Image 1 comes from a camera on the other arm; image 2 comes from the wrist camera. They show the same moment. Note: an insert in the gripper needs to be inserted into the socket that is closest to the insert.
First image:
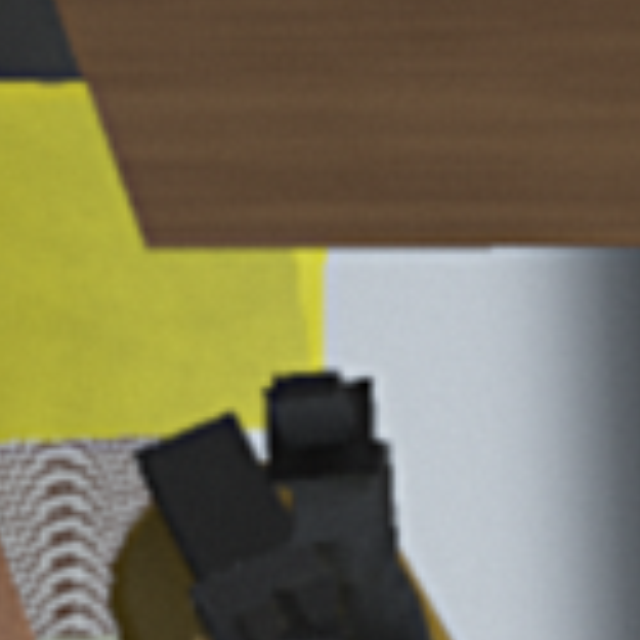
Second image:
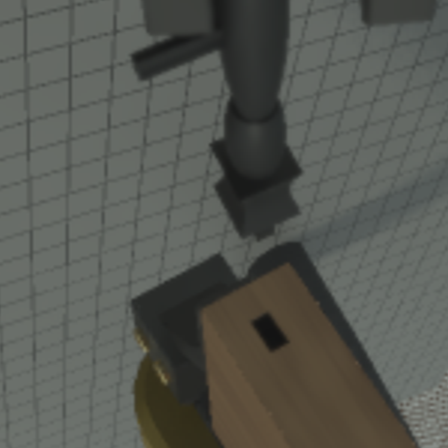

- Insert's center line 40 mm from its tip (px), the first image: (386, 629)
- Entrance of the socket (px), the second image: (269, 332)
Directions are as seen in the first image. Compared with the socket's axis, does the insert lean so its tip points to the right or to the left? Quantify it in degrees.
Left, 2°
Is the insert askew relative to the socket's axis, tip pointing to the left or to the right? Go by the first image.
Left
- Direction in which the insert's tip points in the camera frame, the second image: [0.02, 0.30, 0.95]
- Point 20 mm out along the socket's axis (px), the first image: (347, 335)
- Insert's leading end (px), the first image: (305, 385)
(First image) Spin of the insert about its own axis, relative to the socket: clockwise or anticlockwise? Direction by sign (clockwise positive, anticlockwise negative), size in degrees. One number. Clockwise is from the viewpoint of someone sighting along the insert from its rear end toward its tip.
+6
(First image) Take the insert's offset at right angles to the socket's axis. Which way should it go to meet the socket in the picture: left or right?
Right
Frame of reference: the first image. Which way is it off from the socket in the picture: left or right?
Left
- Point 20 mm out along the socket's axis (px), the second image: (271, 266)
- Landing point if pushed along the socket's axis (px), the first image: (237, 134)
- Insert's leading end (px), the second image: (257, 223)
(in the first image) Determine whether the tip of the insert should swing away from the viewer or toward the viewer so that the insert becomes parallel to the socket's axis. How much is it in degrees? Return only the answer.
Away, 2°
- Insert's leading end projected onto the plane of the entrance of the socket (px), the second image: (257, 311)
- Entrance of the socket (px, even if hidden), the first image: (300, 132)
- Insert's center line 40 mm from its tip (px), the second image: (251, 19)
